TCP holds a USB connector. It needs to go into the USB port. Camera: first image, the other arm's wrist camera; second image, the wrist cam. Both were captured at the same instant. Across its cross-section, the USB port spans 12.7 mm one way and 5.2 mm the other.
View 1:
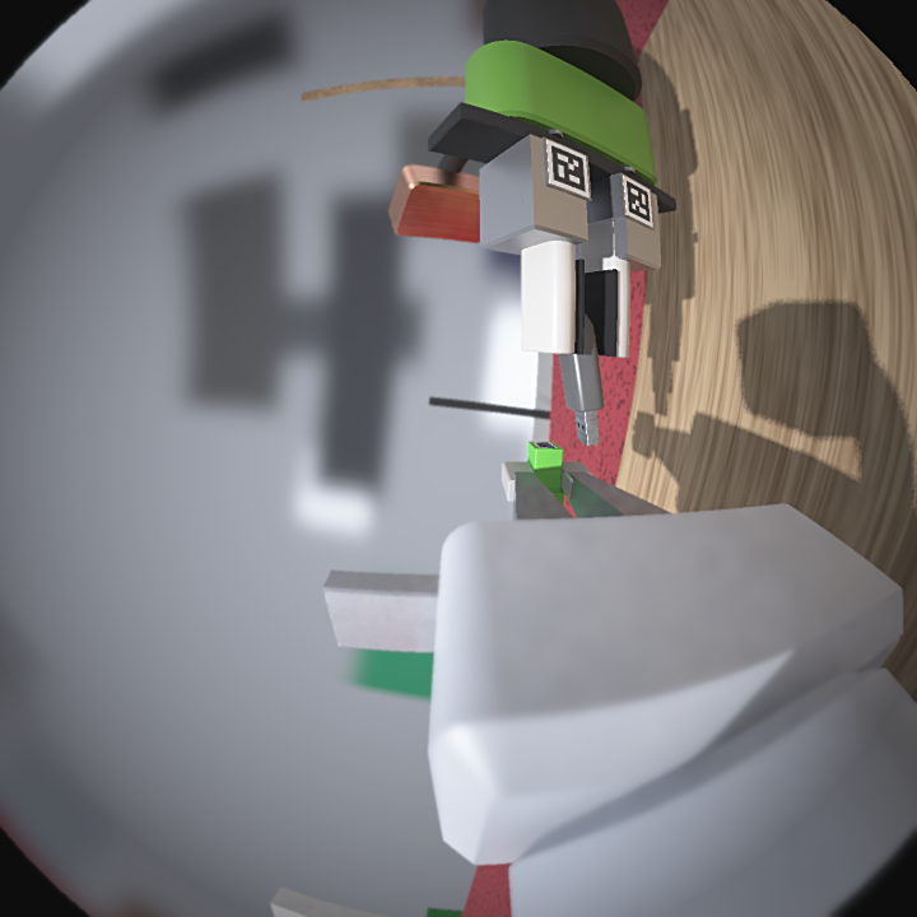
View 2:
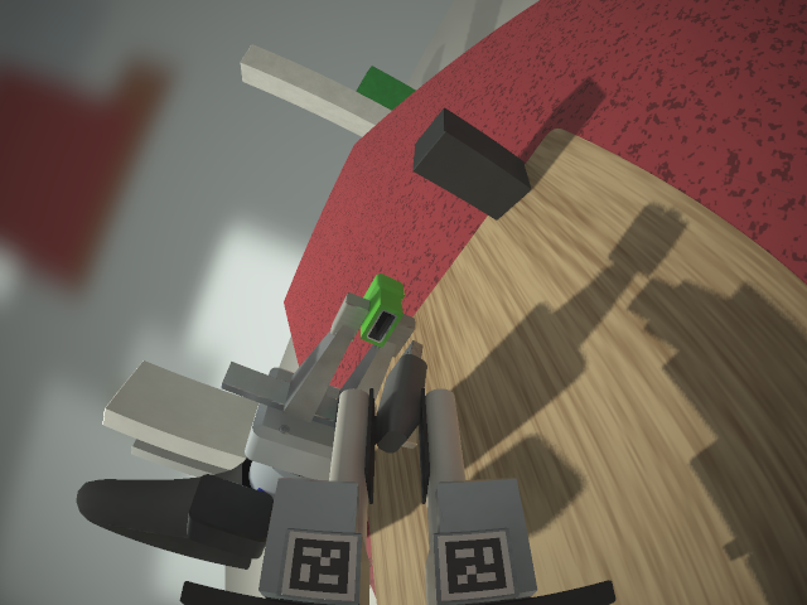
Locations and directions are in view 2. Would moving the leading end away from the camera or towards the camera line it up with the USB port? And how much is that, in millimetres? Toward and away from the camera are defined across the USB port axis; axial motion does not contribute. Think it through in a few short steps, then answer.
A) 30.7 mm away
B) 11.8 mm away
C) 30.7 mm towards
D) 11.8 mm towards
View 2: leading end at (410,352), USB port at (381,326)
View 1: leading end at (588,441), USB port at (544,445)
Let g be the gap along the axis, d the offset away from view 2's camera, and s the offset to the right in view 2
s ≈ 10.0 mm
In view 2 it looks 10.5 mm out along the axis: 0.55 g + 0.83 d - 0.05 s = 10.5
In view 1 it looks 2.0 mm out along the axis: 0.99 g - 0.1 d + 0.1 s = 2.0
Solving: g = 2.2 mm, d = 11.8 mm
Answer: D
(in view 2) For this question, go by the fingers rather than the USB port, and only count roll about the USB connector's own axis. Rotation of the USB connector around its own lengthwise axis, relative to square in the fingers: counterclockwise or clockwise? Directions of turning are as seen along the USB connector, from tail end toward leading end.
Clockwise
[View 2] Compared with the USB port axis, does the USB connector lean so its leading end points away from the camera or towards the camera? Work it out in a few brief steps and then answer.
If it were straight, the USB connector would be seen about 38° from end-on
It's seen about 37° from end-on
Its tail end leans 38 - 37 = 1° towards the camera, so its leading end points away from the camera
Answer: Away
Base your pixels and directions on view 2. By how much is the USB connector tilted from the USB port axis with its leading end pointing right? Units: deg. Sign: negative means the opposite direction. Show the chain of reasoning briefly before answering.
Leading end at (410,352)
30 mm back along its center line: (399,407)
If it were straight, that would be at (418,409)
The difference has a component of 19.1 px left
At about 3.13 px/mm, that's 19.1 / 3.13 = 6.1 mm
Its tail end leans asin(6.1 / 30) = 12° that way, so its leading end points right
Answer: +12
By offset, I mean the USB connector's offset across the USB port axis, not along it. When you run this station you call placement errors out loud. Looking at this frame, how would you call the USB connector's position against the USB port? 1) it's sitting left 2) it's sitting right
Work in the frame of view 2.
2
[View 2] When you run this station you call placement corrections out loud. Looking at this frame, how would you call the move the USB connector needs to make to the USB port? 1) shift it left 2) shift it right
1
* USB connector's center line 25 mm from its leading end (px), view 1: (579,369)
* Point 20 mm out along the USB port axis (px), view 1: (546,388)
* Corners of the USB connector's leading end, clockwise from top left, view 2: (413,339), (423,344), (408,365), (398,360)
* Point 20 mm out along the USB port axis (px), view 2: (382,360)
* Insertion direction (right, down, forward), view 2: [-0.07, -0.50, 0.86]
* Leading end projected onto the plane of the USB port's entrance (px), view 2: (410,349)
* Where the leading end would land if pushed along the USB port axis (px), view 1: (588,448)
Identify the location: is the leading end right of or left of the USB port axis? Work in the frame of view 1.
Right
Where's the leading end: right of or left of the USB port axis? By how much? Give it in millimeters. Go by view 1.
Right, 15.4 mm
